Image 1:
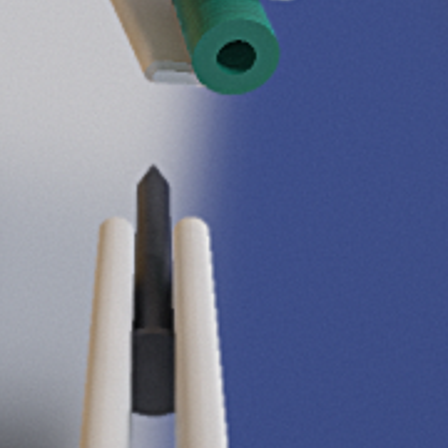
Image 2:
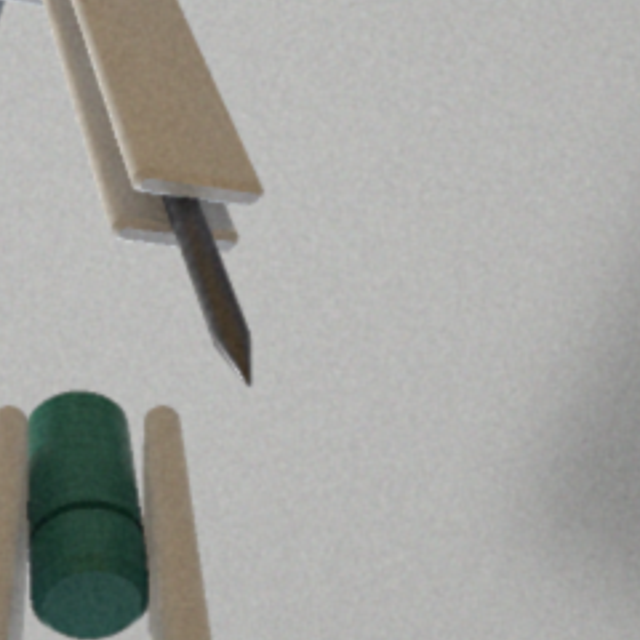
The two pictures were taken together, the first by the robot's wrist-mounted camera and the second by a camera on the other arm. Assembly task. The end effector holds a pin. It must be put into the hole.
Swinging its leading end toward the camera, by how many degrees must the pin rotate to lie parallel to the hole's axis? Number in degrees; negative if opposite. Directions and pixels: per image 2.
11

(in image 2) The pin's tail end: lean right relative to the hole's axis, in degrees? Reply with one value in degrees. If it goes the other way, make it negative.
-5

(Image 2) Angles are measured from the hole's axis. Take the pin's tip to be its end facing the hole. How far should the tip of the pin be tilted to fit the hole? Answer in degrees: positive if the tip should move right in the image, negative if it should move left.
-5°

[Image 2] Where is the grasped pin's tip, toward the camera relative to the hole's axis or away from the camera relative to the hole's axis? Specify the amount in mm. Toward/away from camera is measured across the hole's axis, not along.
toward, 2.2 mm

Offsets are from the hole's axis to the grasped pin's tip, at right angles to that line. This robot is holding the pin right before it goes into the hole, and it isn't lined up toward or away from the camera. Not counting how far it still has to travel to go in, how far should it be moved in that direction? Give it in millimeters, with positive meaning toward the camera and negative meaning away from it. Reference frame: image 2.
-2.2 mm

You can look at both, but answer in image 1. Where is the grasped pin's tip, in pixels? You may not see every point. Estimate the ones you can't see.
[153, 166]

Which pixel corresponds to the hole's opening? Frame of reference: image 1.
[236, 57]

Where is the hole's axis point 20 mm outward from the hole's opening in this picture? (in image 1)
[270, 148]

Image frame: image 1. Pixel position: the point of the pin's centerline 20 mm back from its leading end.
[153, 244]

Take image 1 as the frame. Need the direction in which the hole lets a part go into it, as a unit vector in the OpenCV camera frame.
[-0.11, -0.46, 0.88]

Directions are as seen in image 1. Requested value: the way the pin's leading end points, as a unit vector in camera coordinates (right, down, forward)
[0.02, -0.31, 0.95]

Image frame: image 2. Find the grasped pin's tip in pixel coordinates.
[248, 384]

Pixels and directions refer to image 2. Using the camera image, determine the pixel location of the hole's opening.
[77, 431]

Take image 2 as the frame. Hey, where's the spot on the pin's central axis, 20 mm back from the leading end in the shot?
[202, 259]

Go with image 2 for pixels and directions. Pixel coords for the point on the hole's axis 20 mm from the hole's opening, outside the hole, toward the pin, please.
[67, 322]

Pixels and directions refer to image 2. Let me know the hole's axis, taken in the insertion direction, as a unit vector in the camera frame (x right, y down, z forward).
[0.06, 0.49, -0.87]

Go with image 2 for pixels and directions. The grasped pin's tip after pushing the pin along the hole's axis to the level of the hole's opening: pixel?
[249, 385]

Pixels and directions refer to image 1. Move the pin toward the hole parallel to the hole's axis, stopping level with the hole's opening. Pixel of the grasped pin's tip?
[153, 165]

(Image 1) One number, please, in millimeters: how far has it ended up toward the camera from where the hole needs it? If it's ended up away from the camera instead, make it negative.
-13.0 mm

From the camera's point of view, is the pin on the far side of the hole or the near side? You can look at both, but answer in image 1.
The far side

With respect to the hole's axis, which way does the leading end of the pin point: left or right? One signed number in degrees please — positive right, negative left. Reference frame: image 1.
5
